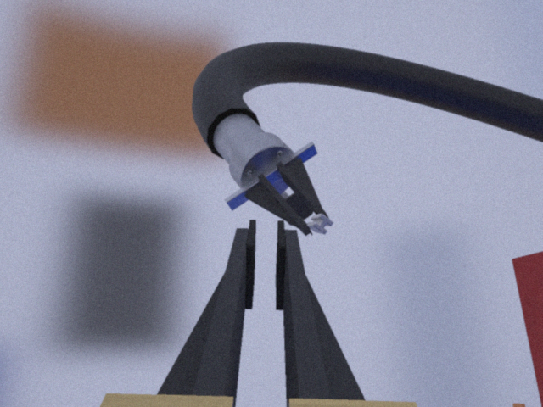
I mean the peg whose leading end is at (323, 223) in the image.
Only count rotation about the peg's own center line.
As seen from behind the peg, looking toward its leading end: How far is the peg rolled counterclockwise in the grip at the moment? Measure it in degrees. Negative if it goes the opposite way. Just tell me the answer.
-19

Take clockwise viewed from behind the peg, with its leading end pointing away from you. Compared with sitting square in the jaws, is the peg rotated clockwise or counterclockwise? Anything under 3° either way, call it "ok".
Clockwise

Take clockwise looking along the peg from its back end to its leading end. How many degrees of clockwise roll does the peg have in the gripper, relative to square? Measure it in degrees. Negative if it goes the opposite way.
19

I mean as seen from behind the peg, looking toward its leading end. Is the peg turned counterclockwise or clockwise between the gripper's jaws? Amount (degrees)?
19° clockwise
